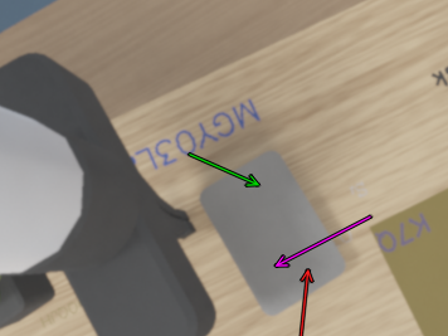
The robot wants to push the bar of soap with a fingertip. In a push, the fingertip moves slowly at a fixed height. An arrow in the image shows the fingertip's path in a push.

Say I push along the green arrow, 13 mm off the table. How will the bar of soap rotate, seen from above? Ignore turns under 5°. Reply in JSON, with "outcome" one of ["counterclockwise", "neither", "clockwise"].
{"outcome": "clockwise"}
